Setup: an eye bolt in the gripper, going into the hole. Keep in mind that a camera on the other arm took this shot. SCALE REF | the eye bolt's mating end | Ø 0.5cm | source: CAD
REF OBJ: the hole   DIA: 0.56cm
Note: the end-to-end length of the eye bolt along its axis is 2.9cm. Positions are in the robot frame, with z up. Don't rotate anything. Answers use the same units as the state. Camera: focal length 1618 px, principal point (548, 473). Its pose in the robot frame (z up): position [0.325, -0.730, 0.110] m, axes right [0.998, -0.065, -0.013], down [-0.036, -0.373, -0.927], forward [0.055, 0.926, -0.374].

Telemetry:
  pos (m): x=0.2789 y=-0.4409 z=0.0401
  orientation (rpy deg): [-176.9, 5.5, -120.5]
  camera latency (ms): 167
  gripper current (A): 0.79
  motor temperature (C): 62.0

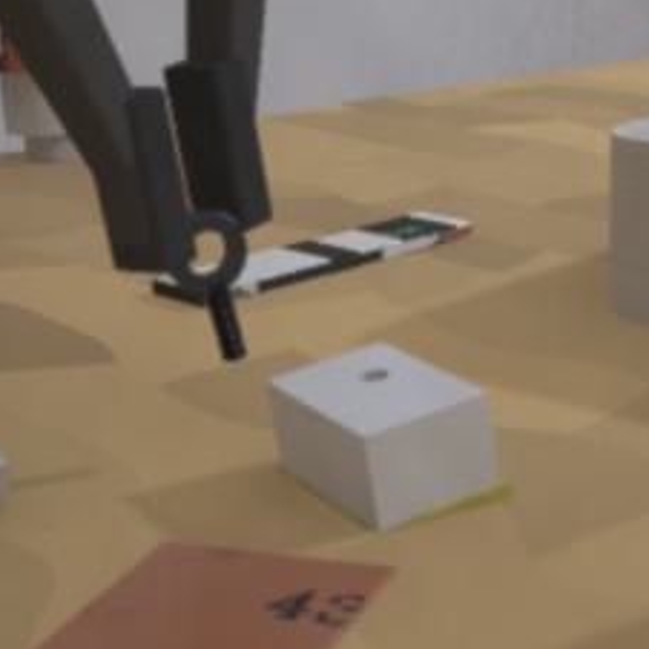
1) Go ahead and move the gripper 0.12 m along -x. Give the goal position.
x=0.1589 y=-0.4409 z=0.0401
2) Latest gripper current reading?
0.79 A
